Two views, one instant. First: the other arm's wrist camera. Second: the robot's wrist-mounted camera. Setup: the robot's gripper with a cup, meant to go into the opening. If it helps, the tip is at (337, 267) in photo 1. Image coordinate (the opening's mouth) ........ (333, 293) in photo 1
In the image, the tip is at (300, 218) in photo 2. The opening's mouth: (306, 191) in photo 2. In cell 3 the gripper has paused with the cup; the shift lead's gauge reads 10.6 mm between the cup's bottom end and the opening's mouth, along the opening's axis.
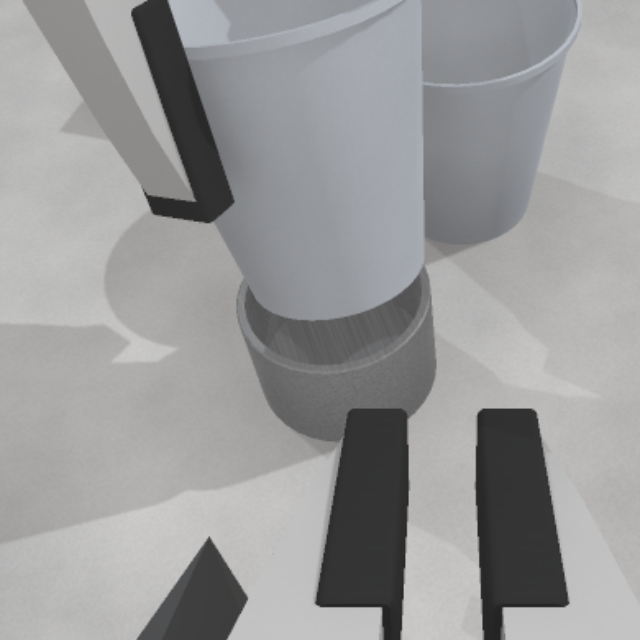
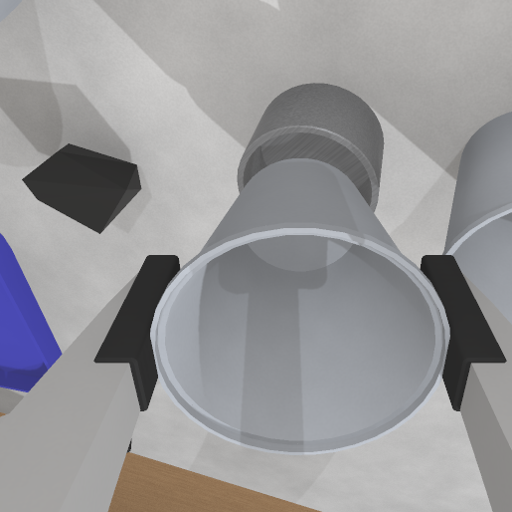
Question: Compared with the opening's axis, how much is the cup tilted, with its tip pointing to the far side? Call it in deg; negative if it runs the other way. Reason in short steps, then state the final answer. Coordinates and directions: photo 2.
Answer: If it were straight, the cup would be seen about 40° from end-on
It's seen about 27° from end-on
Its rear end leans 40 - 27 = 13° to the near side, so its tip points to the far side
Answer: 13
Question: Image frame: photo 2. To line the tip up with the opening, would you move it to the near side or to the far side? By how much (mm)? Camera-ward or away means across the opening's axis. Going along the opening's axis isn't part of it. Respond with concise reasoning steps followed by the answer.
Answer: Photo 2: tip at (300, 218), opening at (306, 191)
Photo 1: tip at (337, 267), opening at (333, 293)
Let g be the gap along the axis, d the offset away from photo 2's camera, and s the offset to the right in photo 2
s ≈ 0.6 mm
In photo 2 it looks 8.7 mm out along the axis: 0.6 g + 0.8 d = 8.7
In photo 1 it looks 5.6 mm out along the axis: 0.66 g - 0.59 d + 0.46 s = 5.6
Solving: g = 10.6 mm, d = 2.9 mm
Answer: Near side, 2.9 mm
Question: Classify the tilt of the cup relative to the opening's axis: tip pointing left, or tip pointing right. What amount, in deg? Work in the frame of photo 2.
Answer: Left, 7°
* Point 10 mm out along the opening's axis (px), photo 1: (327, 264)
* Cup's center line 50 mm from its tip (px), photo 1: (280, 47)
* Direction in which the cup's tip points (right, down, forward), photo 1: [0.14, 0.74, 0.65]
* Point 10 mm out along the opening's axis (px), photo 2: (300, 210)
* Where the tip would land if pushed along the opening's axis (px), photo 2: (306, 198)
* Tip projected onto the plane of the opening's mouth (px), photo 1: (344, 297)
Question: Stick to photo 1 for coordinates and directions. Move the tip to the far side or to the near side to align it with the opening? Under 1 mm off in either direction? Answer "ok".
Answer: Far side
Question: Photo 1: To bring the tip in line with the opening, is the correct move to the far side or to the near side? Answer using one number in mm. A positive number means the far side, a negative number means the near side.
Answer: 1.9
